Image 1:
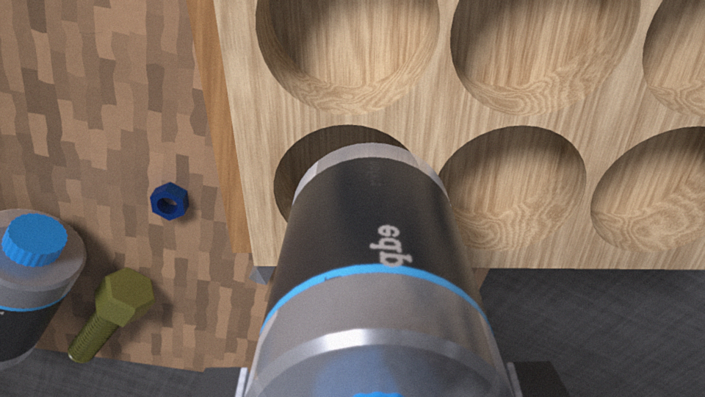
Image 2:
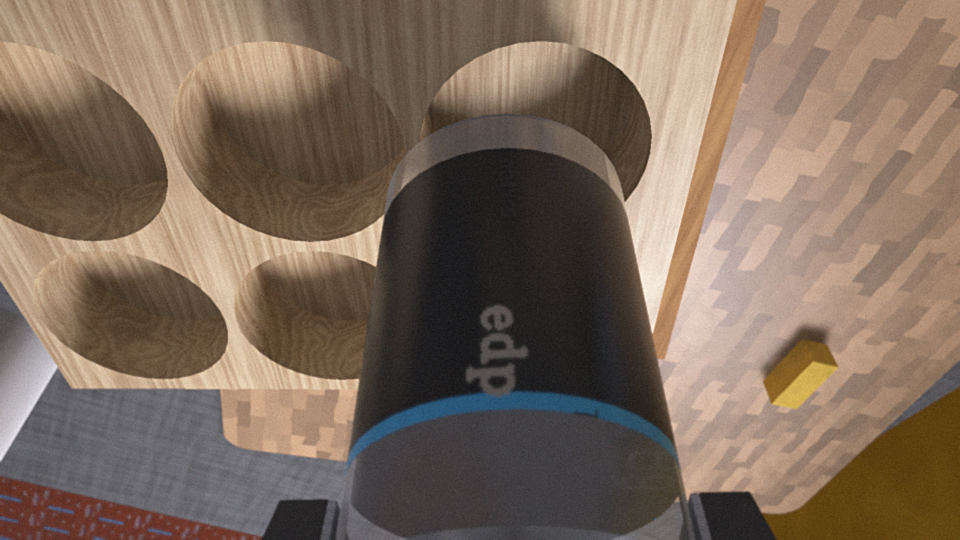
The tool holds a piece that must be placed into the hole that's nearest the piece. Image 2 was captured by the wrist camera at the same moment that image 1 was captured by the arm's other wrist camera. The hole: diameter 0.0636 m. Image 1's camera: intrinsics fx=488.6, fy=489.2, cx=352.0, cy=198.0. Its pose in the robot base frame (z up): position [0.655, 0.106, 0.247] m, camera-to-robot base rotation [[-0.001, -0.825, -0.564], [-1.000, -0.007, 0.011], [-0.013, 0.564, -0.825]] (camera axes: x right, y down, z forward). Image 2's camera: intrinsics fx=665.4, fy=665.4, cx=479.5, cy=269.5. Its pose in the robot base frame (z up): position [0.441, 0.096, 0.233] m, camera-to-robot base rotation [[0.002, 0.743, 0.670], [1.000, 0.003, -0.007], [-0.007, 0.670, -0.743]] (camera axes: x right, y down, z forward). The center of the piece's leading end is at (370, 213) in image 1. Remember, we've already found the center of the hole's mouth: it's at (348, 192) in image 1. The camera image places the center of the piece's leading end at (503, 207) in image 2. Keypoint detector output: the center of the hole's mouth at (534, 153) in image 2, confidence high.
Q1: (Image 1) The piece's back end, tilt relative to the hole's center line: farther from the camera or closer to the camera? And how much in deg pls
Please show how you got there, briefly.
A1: Leading end at (370, 213)
50 mm back along its center line: (373, 298)
If it were straight, that would be at (373, 310)
The difference has a component of 11.7 px closer to the camera
At about 2.36 px/mm, that's 11.7 / 2.36 = 5.0 mm
Its back end leans asin(5.0 / 50) = 6° that way, so its leading end points farther from the camera
Answer: closer, 6 degrees
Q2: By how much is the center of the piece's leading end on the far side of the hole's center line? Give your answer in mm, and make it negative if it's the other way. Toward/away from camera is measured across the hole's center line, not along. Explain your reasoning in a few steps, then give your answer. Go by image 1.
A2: Image 1: leading end at (370, 213), hole at (348, 192)
Image 2: leading end at (503, 207), hole at (534, 153)
Let g be the gap along the axis, d the offset away from image 1's camera, and s the offset to the right in image 1
s ≈ 8.8 mm
In image 1 it looks 7.5 mm out along the axis: 0.56 g + 0.83 d - 0.03 s = 7.5
In image 2 it looks 12.7 mm out along the axis: 0.54 g - 0.84 d - 0.11 s = 12.7
Solving: g = 19.4 mm, d = -3.8 mm
Answer: -3.8
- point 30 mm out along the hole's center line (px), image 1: (347, 237)
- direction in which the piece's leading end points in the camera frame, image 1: [0.01, -0.48, 0.88]
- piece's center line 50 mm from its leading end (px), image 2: (508, 370)
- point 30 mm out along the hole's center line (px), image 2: (541, 220)
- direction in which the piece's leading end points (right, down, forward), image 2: [0.01, -0.74, 0.67]
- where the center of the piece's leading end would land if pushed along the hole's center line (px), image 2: (502, 165)
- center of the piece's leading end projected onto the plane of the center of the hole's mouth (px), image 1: (369, 185)
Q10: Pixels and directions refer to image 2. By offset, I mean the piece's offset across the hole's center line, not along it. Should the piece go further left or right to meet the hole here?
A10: right
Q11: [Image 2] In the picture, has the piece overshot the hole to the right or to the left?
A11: It has overshot to the left.
